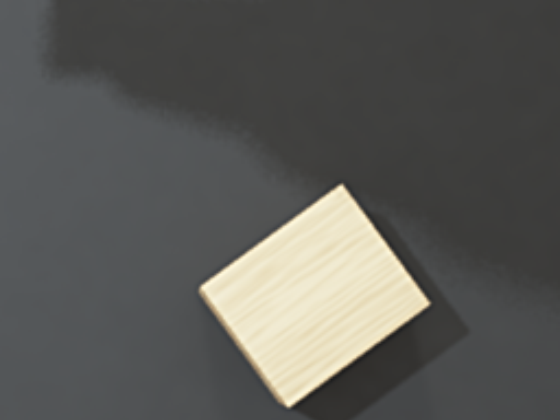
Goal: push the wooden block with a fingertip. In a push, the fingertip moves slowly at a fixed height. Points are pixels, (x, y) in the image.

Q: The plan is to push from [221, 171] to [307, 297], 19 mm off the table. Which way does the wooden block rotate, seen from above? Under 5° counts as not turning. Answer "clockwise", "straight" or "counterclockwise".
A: straight
